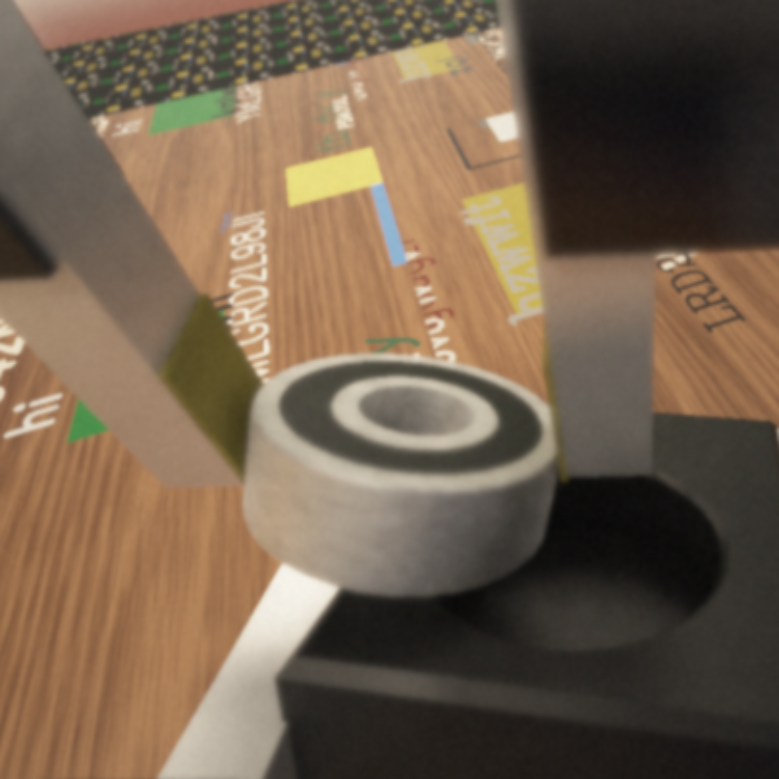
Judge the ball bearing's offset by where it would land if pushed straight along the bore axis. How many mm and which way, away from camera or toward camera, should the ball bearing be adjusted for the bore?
3.8 mm toward the camera.

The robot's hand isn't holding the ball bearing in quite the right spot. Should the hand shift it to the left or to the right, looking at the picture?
It should shift it to the right.

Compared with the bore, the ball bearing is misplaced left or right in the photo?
Left

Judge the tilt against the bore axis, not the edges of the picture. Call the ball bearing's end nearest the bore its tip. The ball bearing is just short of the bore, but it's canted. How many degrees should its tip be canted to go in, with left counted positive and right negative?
-12°

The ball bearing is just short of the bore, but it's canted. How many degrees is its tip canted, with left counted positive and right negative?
+12°

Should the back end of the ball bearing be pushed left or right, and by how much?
Left, 12°
